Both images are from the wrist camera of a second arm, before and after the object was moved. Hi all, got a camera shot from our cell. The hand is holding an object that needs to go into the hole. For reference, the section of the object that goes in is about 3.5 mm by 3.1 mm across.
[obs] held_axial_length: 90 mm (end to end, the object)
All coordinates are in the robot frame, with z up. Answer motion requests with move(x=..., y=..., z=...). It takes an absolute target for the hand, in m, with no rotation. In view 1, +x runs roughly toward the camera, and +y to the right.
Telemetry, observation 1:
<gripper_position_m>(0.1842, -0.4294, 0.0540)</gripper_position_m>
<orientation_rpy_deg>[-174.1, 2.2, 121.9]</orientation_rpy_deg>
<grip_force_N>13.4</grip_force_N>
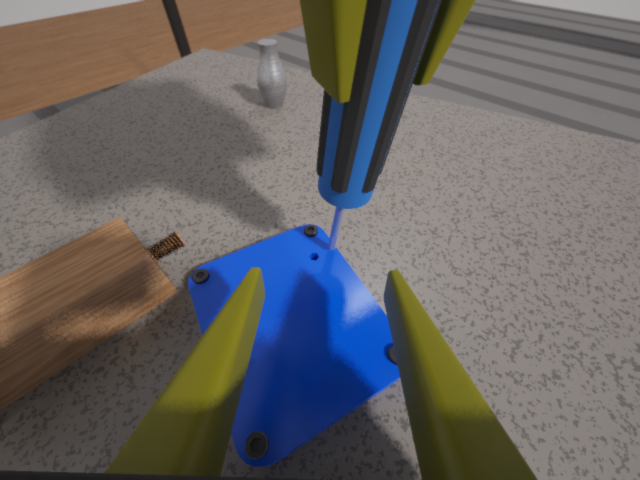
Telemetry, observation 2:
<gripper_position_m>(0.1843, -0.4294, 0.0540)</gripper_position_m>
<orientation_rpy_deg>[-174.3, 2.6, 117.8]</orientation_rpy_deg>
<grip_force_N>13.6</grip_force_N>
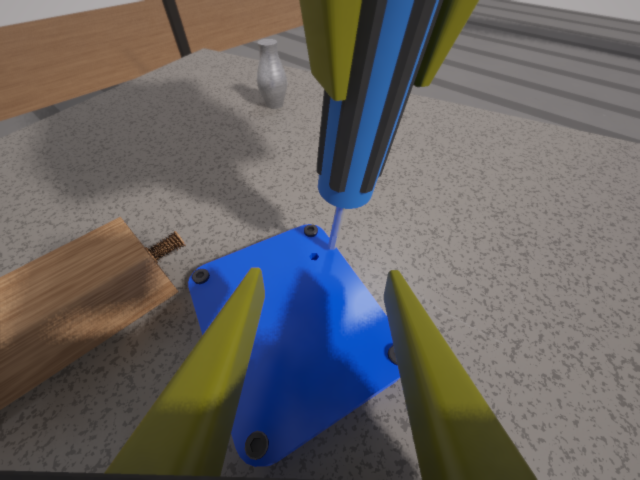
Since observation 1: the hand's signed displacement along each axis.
(0.0001, 0.0000, 0.0000)
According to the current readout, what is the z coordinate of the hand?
0.0540 m
